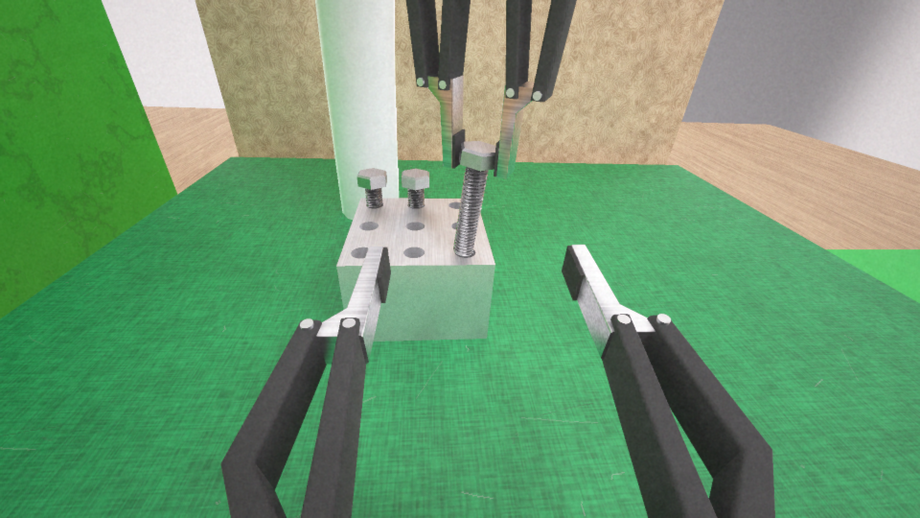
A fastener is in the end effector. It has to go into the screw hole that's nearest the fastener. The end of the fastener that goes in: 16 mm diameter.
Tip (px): [462, 250]
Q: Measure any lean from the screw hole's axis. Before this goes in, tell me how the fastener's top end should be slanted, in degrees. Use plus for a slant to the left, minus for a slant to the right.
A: +5.4°
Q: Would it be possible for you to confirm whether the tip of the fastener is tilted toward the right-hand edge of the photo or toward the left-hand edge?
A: It is tilted toward the left-hand edge.
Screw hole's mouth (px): [465, 252]
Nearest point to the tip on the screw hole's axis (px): [465, 250]
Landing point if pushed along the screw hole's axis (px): [462, 253]
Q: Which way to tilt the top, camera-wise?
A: Away from the camera.
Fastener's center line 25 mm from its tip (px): [467, 222]
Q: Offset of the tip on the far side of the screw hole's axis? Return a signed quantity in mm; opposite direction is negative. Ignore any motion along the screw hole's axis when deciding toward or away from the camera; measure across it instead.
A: -1.4
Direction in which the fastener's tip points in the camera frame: [-0.14, 0.82, 0.56]
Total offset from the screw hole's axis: 2.2 mm
